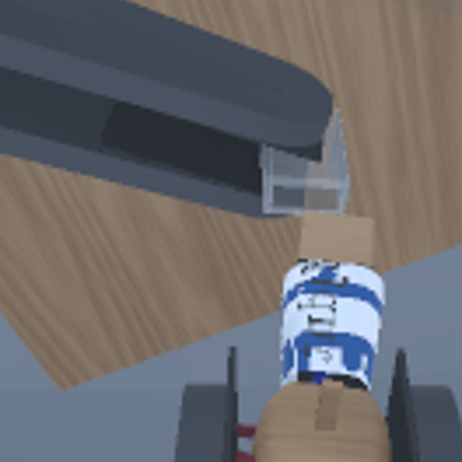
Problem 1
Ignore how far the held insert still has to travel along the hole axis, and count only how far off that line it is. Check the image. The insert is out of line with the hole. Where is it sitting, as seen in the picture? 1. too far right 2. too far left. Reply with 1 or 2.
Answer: 1
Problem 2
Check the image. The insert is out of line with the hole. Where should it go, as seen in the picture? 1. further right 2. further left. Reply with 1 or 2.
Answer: 2
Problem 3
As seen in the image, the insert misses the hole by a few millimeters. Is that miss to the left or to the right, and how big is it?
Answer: To the right, 4.2 mm
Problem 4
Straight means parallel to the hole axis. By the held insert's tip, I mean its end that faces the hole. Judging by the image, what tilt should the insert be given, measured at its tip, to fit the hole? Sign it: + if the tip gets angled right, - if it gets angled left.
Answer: -7°
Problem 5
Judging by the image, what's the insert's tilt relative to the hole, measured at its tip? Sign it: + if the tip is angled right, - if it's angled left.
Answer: 7°
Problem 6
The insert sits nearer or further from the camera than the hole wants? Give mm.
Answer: Nearer, 9.1 mm.
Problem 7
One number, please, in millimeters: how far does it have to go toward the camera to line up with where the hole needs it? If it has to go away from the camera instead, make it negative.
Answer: -9.1 mm
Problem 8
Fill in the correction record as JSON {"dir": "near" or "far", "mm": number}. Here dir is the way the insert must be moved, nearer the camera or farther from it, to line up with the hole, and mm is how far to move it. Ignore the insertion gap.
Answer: {"dir": "far", "mm": 9.1}
